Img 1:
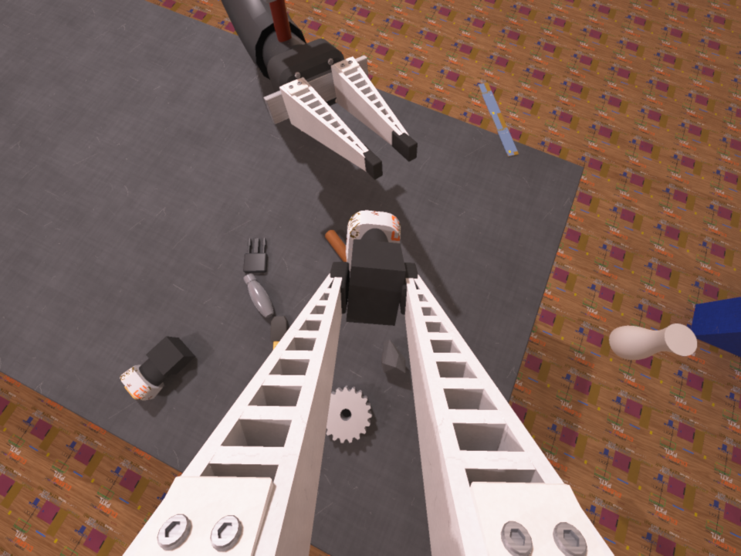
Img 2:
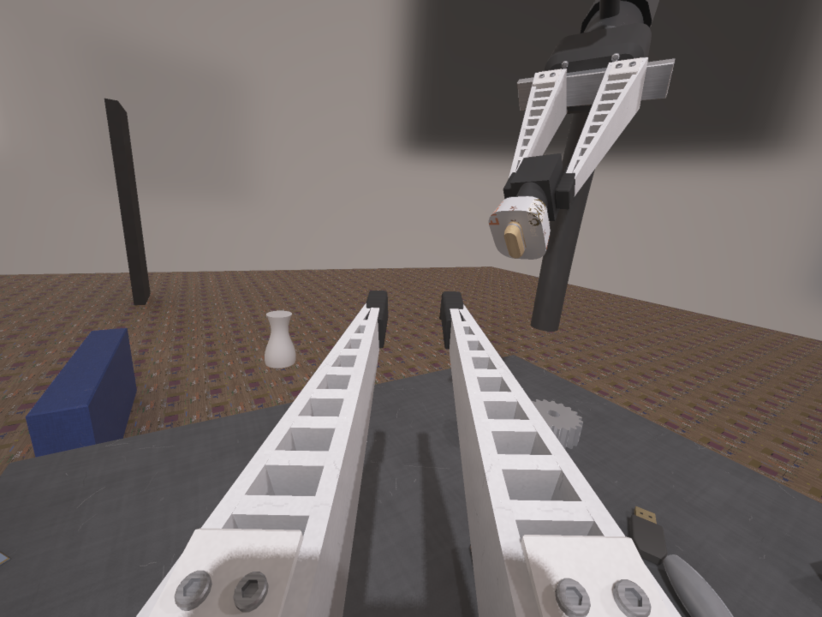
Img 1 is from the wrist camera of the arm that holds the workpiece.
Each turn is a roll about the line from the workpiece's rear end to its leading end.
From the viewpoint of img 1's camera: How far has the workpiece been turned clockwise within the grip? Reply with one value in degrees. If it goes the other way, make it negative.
6.0
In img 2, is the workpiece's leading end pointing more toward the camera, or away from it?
Toward
